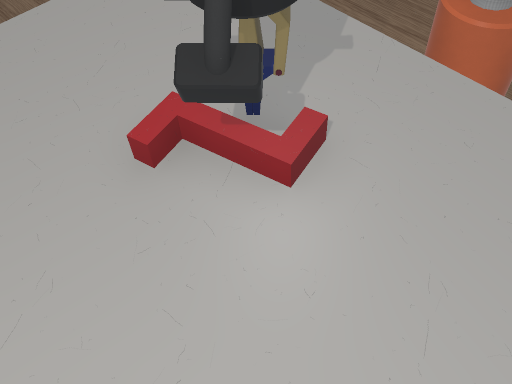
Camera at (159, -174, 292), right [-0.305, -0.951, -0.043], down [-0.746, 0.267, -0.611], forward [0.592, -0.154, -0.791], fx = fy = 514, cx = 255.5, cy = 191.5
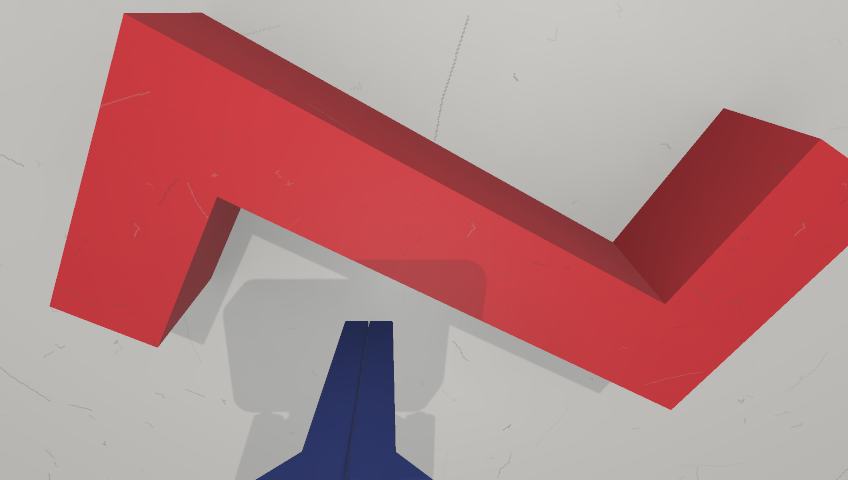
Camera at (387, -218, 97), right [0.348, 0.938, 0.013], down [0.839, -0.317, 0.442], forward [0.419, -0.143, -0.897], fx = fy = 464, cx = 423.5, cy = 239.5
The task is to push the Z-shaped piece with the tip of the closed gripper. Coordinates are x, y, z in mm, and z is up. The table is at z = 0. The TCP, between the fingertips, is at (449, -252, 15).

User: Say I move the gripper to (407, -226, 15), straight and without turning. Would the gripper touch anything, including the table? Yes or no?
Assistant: Yes

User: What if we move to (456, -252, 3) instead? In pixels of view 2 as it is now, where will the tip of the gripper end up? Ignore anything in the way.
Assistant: (386, 347)
